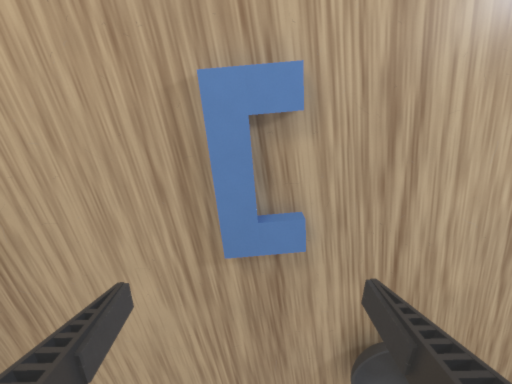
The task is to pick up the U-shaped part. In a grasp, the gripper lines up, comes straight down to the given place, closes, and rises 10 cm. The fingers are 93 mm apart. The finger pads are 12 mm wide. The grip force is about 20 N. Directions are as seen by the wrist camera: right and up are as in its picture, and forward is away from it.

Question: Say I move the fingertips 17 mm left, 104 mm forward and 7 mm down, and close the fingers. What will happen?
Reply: A finger hits the U-shaped part on the way in.

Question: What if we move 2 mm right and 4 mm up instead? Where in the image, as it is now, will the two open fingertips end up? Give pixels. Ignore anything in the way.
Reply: [136, 284] and [366, 280]

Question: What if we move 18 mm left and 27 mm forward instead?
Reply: [125, 271] and [305, 269]

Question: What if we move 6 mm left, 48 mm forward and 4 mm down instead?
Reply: [163, 266] and [318, 264]
